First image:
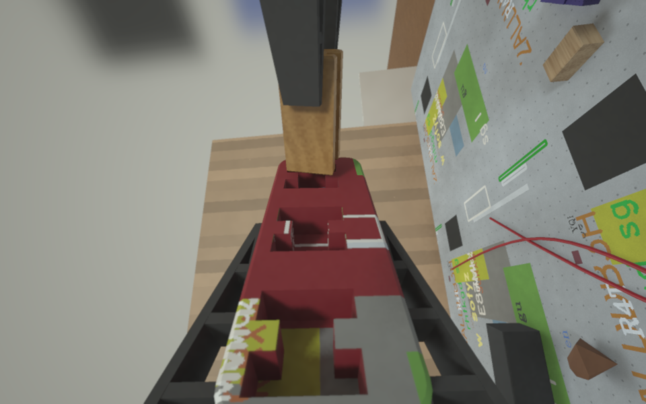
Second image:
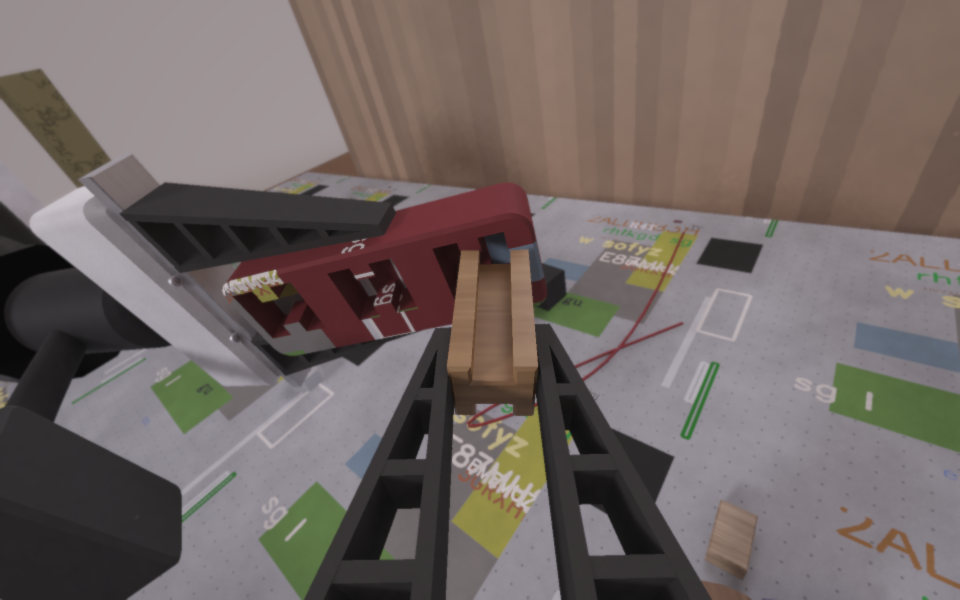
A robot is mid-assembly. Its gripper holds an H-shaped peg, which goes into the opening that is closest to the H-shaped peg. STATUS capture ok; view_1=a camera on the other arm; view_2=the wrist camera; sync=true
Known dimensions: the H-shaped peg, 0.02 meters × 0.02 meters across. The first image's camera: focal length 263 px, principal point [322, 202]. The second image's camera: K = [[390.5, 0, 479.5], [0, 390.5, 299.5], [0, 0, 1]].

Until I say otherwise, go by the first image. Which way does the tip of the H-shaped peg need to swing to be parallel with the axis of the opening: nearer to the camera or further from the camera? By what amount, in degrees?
nearer, 3°

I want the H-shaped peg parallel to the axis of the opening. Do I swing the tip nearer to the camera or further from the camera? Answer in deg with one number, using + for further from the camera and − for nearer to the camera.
-3

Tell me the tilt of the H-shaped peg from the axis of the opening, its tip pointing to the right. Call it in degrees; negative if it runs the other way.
0

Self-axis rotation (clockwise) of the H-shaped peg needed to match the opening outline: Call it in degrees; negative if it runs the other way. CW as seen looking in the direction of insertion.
-13

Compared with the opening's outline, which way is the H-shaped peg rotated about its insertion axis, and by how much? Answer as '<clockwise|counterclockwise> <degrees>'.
clockwise 13

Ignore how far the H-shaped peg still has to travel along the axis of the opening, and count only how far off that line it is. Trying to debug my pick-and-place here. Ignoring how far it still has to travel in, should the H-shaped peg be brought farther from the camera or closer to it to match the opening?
Closer

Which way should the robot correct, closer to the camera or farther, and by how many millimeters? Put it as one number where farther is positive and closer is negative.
-5.5 mm
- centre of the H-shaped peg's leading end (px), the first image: [314, 163]
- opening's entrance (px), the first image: [311, 175]
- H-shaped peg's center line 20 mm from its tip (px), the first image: [313, 119]
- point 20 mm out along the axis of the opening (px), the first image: [310, 131]
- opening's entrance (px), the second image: [477, 268]
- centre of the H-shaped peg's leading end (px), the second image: [495, 274]
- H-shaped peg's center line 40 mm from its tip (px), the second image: [493, 379]
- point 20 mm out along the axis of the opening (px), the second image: [477, 311]
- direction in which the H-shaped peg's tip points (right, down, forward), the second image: [0.04, -0.69, 0.72]
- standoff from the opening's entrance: 3.2 mm
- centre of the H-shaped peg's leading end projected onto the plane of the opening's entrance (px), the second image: [495, 268]
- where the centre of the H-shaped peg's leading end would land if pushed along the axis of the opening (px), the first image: [314, 169]
